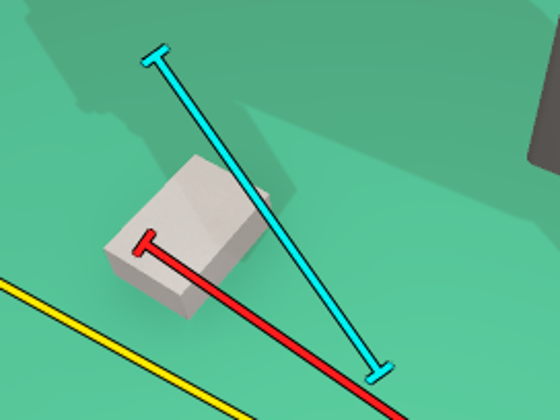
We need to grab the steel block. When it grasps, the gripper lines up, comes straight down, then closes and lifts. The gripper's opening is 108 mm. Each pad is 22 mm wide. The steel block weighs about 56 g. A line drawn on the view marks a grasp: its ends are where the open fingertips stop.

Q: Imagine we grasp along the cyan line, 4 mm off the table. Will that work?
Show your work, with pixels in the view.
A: Open fingertips: [155, 55] and [379, 373]
Way in: clear.
The fingers overlap it by 7 mm from their tips.
Width at the pads: 24 mm
Once gripped, the pads press on it about 10° from head-on.
Weight: about 56 g
Center of mass: [191, 234], 12 mm horizontally from the middle of where it's gripped
The pads can hold that.
Answer: Yes.
